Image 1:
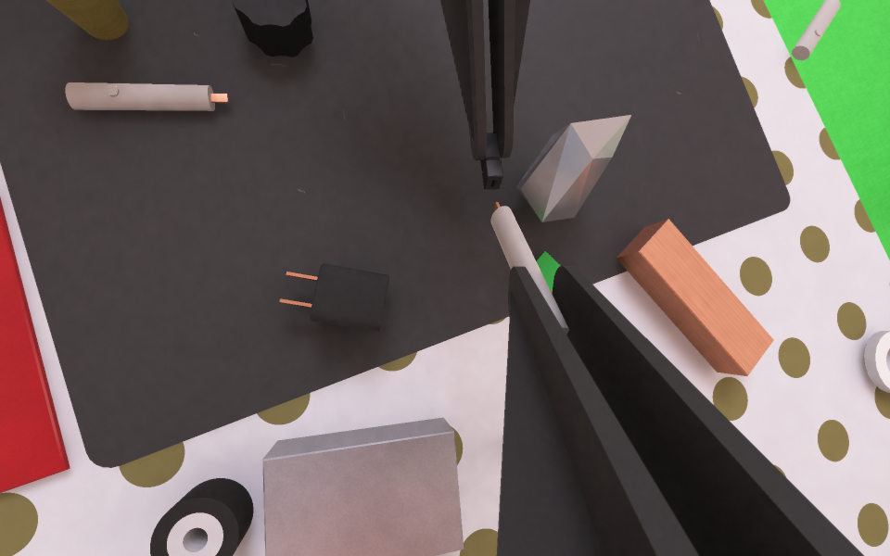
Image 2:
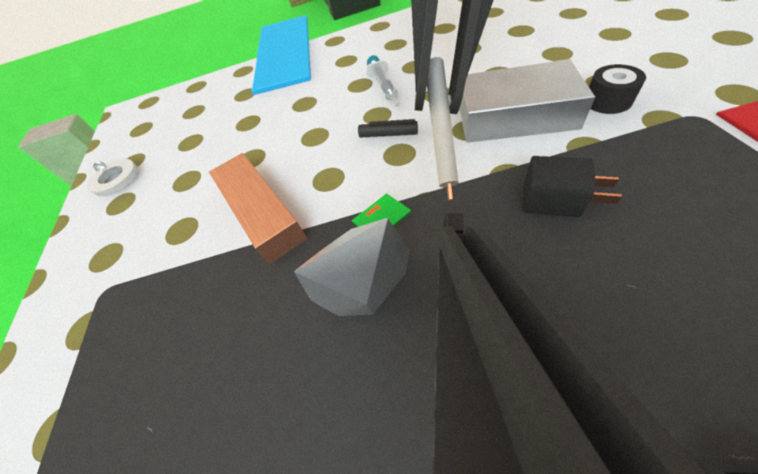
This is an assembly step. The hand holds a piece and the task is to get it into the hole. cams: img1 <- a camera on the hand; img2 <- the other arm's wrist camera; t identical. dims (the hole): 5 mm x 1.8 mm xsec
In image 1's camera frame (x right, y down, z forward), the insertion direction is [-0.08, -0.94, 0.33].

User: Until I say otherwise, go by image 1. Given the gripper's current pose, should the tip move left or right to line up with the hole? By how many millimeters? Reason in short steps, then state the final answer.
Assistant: Tip at (496, 205), hole at (493, 183)
Gap along the axis ≈ 10.1 mm
Pushed straight in, it lands at (493, 185)
Its miss has a component of 0.7 px left
Scale that way ≈ 2.31 px/mm
Offset = 0.7 / 2.31 = 0.3 mm
So: 0.3 mm right
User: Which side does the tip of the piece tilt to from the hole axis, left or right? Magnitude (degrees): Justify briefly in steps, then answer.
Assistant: Tip at (496, 205)
30 mm back along its center line: (519, 257)
If it were straight, that would be at (505, 270)
The difference has a component of 15.6 px right
At about 2.58 px/mm, that's 15.6 / 2.58 = 6.0 mm
Its rear end leans asin(6.0 / 30) = 12° that way, so its tip points left
So: 12 deg left
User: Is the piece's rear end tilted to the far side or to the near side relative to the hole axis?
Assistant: near side
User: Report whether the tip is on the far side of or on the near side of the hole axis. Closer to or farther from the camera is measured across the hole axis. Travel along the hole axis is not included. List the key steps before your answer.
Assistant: Image 1: tip at (496, 205), hole at (493, 183)
Image 2: tip at (450, 199), hole at (452, 217)
Let g be the gap along the axis, d the offset away from image 1's camera, and s the offset to the right in image 1
s ≈ -0.3 mm
In image 1 it looks 9.5 mm out along the axis: 0.84 g + 0.54 d = 9.5
In image 2 it looks 8.3 mm out along the axis: 0.9 g - 0.39 d + 0.18 s = 8.3
Solving: g = 10.1 mm, d = 1.9 mm
So: far side
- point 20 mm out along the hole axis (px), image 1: (499, 224)
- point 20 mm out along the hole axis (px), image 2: (450, 179)
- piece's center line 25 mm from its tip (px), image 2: (444, 147)
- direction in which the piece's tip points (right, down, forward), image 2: [0.10, 0.99, -0.07]
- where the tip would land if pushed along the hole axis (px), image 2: (451, 219)
